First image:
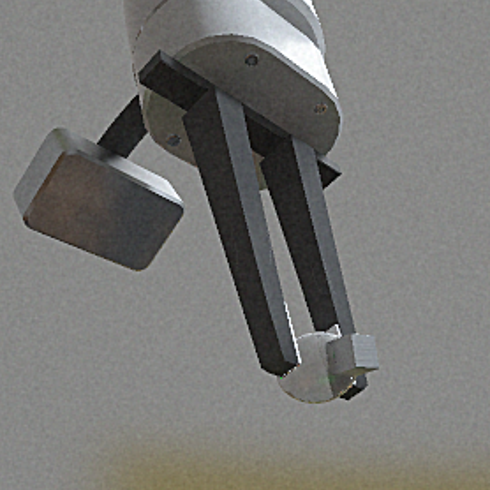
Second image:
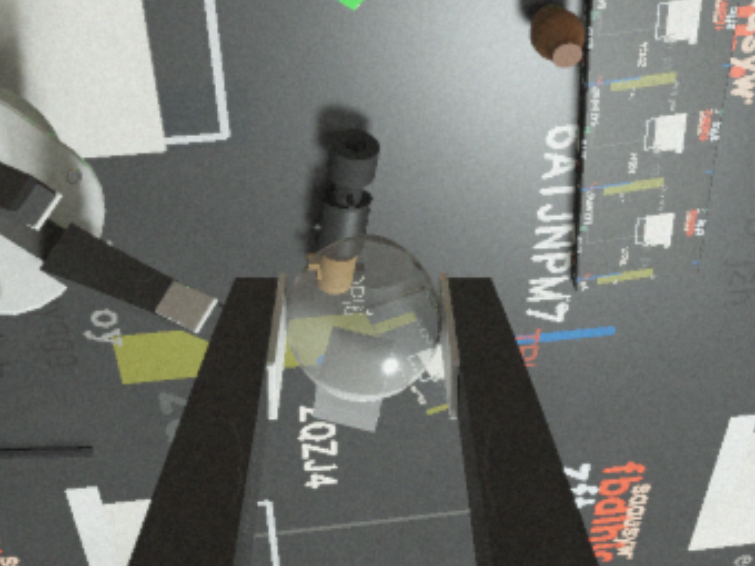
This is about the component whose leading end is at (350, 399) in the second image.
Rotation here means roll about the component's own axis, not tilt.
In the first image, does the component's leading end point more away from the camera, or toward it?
Toward
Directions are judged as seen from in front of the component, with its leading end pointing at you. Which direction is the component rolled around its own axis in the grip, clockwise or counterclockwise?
Counterclockwise
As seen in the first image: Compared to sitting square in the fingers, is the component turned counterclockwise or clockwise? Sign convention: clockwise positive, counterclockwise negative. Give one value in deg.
-12.0
